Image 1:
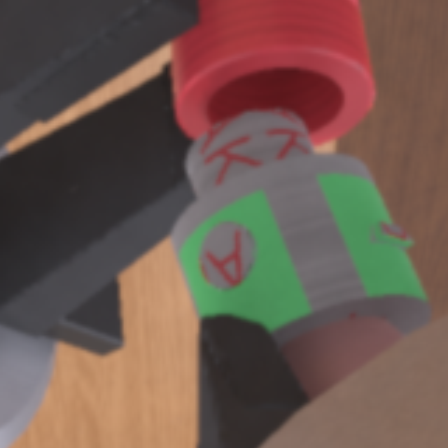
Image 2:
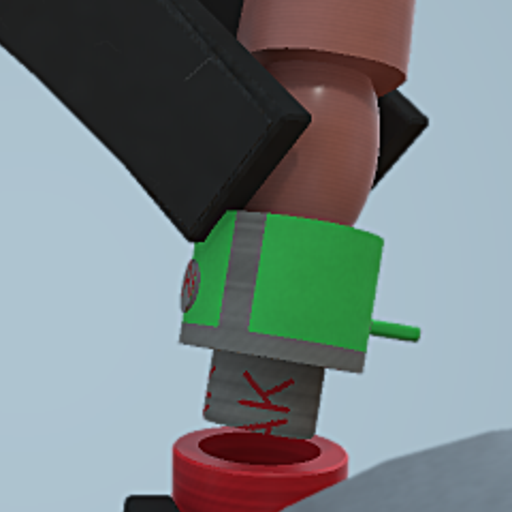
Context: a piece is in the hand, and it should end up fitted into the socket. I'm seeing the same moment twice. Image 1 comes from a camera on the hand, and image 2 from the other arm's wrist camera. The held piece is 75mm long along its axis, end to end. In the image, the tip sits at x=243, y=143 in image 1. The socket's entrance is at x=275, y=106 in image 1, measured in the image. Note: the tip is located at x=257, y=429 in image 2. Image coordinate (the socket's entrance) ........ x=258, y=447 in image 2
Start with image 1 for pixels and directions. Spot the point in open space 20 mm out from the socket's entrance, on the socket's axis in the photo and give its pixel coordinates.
x=296, y=262
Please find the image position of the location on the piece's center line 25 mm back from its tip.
x=322, y=339
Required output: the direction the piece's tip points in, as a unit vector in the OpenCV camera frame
[-0.27, -0.79, 0.55]
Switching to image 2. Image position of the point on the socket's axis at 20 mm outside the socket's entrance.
x=263, y=298
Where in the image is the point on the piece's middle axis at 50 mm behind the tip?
x=319, y=46
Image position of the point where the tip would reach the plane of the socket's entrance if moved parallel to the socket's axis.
x=256, y=456
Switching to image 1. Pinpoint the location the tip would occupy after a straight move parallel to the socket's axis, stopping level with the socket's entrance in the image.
x=240, y=116
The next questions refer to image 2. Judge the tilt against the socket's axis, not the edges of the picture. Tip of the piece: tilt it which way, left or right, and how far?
7° to the right
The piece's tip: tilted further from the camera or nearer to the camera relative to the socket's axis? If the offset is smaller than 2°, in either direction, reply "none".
Nearer
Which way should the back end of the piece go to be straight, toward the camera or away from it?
Toward the camera, by 12°.
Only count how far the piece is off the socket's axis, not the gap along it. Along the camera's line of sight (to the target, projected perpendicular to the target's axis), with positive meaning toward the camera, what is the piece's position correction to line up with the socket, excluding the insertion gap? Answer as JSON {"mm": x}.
{"mm": -4.3}
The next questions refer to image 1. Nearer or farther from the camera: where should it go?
nearer
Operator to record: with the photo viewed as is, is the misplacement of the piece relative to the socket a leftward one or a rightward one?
Leftward
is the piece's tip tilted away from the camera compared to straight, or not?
no
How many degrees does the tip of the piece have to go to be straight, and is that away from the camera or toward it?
3°, away from the camera
